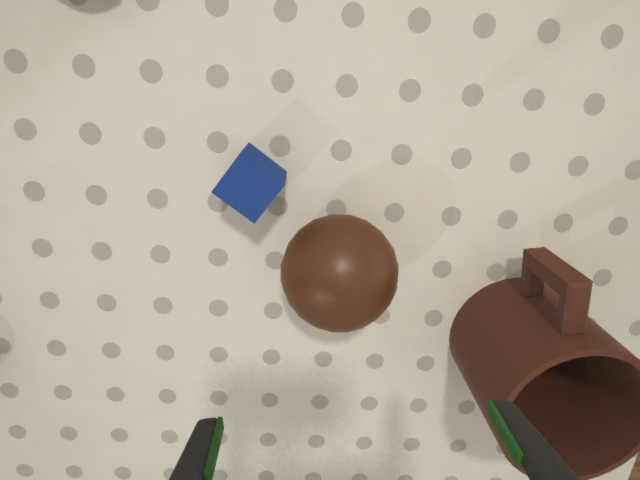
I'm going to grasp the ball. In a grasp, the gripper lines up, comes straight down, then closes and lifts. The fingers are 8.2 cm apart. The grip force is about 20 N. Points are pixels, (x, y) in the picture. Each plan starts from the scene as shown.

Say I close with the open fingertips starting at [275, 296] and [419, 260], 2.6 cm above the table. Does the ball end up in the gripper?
Yes

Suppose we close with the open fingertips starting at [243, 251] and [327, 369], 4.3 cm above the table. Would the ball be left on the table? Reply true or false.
true

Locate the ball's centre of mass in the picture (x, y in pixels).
[339, 272]
